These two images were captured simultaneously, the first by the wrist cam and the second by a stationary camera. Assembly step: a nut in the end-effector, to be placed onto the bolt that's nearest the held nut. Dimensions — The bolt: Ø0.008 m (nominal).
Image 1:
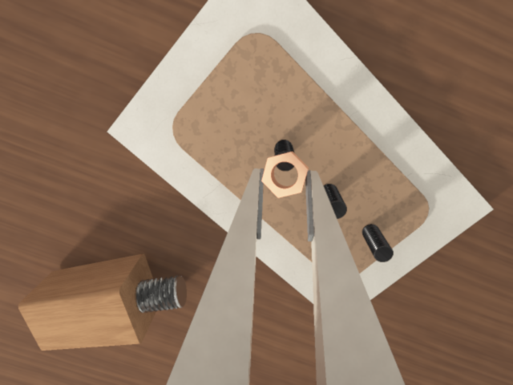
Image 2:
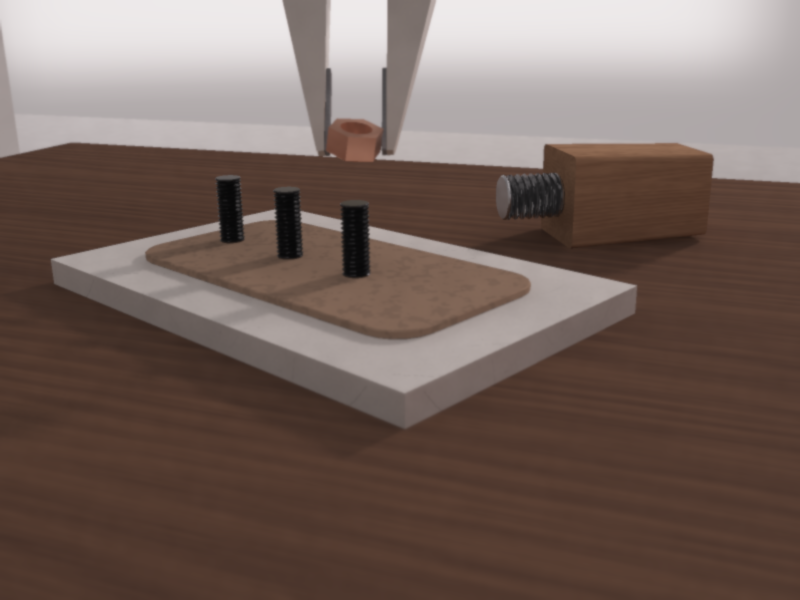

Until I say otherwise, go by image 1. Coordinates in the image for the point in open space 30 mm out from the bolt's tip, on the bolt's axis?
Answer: (289, 190)
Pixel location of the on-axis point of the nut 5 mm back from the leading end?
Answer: (285, 174)
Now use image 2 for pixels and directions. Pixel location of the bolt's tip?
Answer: (354, 202)
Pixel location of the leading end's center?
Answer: (353, 152)
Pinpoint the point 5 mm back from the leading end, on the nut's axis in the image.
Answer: (355, 134)
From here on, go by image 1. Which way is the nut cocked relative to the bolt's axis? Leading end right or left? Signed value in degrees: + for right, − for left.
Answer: 7
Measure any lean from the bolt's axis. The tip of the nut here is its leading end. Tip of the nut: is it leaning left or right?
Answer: Right.
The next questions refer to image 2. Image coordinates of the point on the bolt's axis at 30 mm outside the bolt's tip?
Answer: (351, 88)
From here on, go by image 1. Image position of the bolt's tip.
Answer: (285, 161)
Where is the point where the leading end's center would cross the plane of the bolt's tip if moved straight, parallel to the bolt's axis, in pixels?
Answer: (285, 161)
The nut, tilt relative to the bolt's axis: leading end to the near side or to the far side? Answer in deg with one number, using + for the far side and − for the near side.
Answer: 14
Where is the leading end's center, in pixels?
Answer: (286, 173)
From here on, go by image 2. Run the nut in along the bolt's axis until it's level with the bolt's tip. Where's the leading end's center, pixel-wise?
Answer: (354, 202)
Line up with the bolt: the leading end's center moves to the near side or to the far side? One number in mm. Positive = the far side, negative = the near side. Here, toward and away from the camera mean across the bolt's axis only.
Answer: -0.1
